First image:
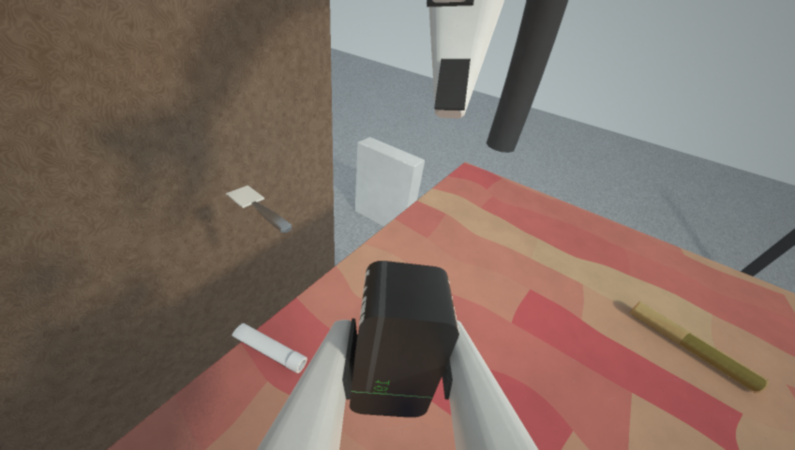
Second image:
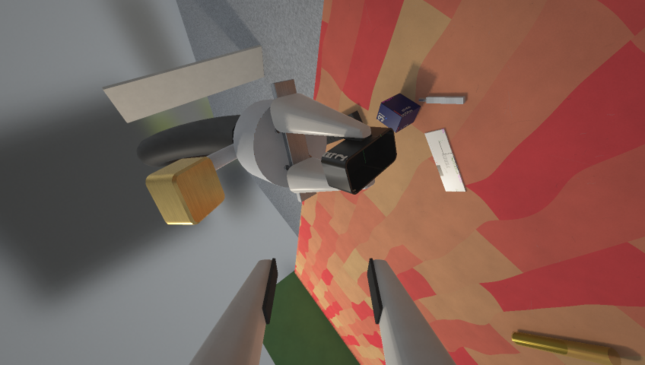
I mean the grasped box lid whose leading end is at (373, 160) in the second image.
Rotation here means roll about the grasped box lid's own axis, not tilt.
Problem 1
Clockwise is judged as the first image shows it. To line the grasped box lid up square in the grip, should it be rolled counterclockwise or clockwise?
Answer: counterclockwise
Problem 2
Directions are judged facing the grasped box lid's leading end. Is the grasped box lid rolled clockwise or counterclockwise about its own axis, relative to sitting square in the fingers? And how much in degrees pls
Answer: counterclockwise, 8°
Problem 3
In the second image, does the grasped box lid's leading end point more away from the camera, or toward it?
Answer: toward
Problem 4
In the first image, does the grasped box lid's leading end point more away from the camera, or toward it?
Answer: away
